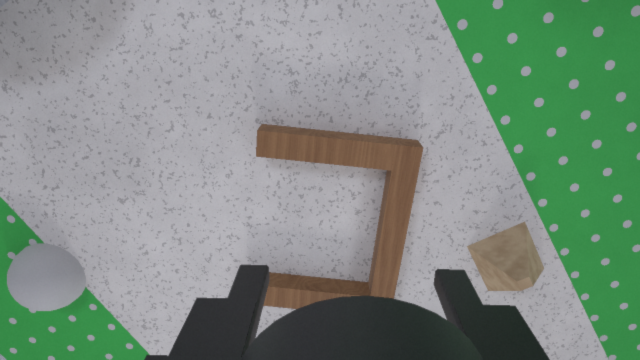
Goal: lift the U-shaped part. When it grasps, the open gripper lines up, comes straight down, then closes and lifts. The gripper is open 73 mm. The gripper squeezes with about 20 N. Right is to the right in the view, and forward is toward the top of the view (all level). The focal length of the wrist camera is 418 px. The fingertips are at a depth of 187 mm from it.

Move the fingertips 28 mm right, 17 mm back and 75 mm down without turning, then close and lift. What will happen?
It's held firmly, and lifts cleanly.

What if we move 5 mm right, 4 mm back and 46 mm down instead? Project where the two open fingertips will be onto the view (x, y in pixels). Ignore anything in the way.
[290, 230] and [422, 233]

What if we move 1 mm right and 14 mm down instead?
[276, 255] and [429, 259]

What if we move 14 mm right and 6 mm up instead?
[300, 280] and [470, 284]
